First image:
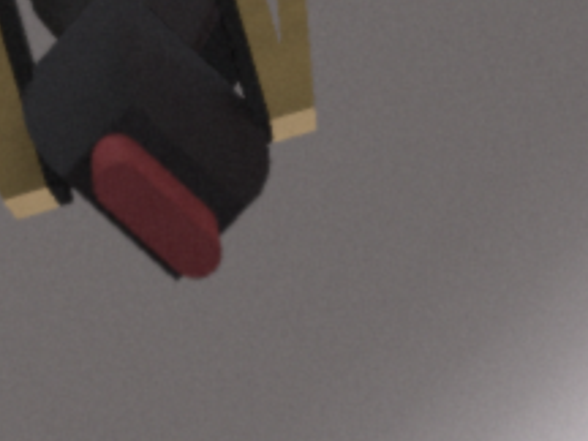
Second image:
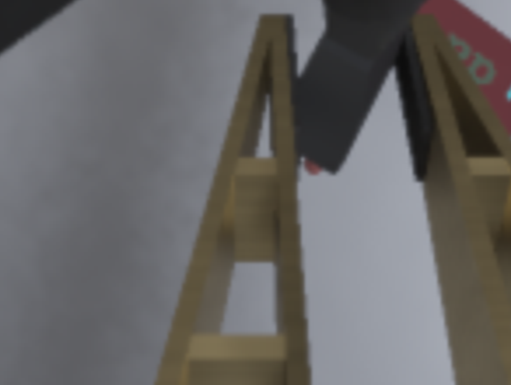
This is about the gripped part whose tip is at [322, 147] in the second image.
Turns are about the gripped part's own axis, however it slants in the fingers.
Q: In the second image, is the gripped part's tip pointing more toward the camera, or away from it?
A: Away

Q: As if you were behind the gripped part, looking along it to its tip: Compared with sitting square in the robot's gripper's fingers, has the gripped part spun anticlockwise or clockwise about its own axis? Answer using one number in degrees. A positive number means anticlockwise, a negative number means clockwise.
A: -31

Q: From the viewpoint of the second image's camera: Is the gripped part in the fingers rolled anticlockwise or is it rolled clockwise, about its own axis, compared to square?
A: Clockwise
